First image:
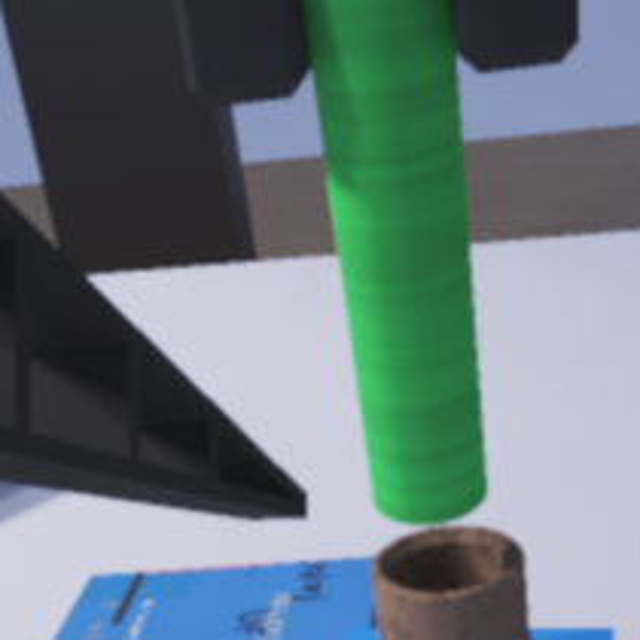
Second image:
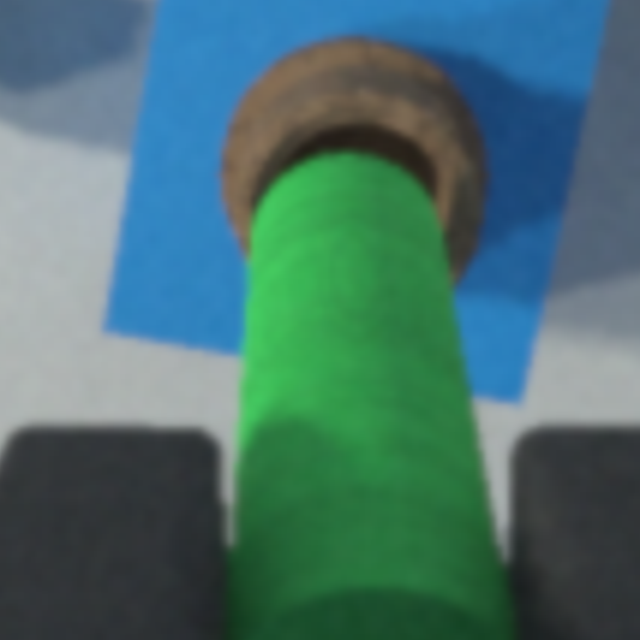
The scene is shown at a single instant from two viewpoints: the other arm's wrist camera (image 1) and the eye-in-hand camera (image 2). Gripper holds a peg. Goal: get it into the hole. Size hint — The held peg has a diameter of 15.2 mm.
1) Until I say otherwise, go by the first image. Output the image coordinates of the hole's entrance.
(446, 558)
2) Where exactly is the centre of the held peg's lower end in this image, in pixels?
(429, 493)
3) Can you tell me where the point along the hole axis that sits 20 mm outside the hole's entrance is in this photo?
(432, 420)
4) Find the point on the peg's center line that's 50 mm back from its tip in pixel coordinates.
(387, 97)
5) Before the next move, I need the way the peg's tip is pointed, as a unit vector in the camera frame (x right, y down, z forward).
[0.12, 0.79, 0.61]
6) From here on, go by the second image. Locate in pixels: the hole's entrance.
(359, 213)
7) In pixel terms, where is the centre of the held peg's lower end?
(346, 245)
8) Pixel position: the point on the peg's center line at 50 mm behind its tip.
(364, 552)
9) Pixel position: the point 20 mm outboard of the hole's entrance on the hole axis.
(367, 267)
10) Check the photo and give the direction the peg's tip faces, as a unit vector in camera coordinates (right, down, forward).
[0.00, -0.32, 0.95]
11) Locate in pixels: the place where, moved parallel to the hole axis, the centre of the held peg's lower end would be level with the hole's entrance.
(344, 219)
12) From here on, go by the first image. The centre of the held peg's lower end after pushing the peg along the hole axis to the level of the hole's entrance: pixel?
(436, 561)
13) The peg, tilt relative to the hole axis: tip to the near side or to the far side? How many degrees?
far side, 8°
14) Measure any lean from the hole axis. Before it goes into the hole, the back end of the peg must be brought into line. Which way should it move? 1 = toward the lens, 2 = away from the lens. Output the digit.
2
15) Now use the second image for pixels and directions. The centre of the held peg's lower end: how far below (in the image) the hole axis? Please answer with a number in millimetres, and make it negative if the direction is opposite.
0
